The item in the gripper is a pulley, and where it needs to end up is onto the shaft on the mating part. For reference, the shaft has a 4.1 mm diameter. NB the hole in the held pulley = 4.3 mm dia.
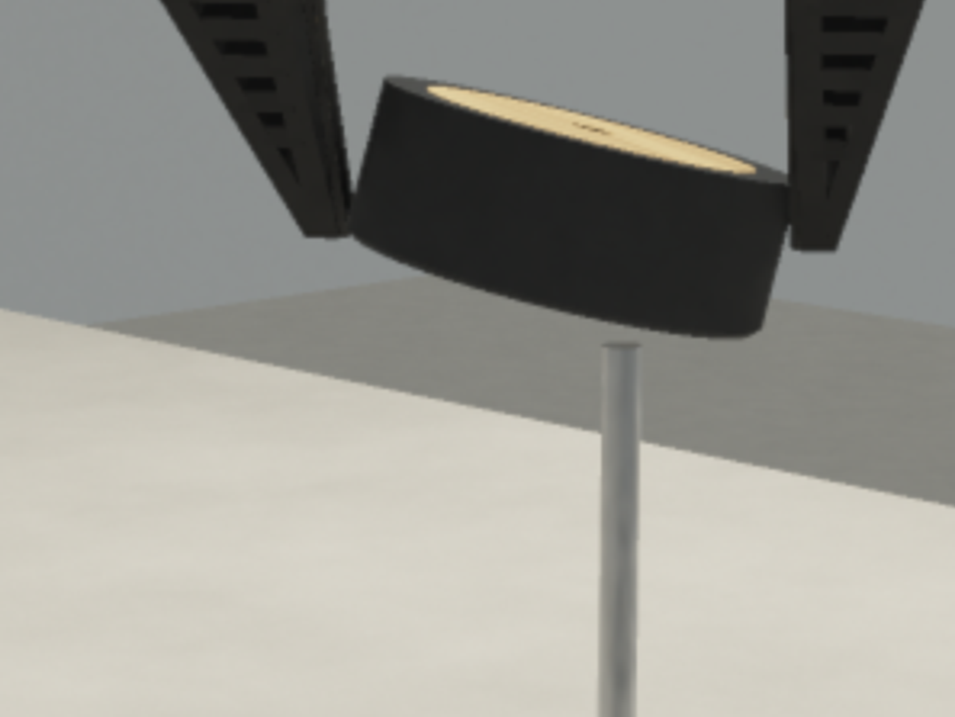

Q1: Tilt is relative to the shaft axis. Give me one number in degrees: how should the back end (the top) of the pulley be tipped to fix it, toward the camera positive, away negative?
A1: +2.2°
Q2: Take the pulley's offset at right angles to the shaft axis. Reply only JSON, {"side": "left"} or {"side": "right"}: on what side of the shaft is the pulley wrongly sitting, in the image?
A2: {"side": "left"}
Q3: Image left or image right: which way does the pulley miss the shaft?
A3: Image left
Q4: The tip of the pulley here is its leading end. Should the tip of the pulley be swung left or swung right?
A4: It should be swung right.
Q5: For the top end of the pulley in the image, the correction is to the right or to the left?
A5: left
